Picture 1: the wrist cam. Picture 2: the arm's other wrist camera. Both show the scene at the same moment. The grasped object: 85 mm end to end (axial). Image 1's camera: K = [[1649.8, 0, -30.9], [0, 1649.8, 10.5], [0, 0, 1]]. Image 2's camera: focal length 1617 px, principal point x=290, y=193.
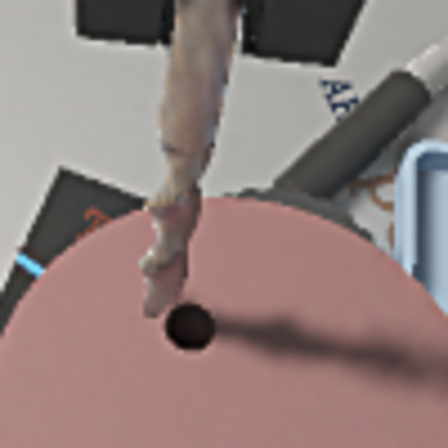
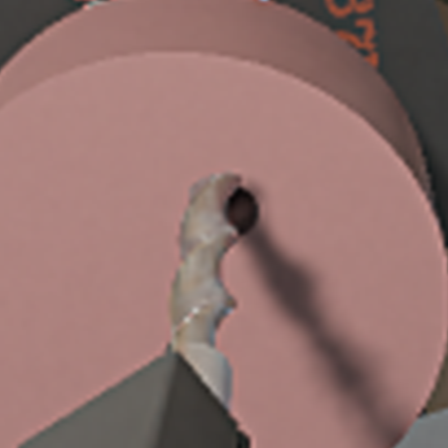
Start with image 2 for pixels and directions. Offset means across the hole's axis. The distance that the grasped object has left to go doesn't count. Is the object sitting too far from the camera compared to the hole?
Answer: No
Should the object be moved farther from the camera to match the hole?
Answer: Yes
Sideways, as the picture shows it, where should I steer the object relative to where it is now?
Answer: Further right
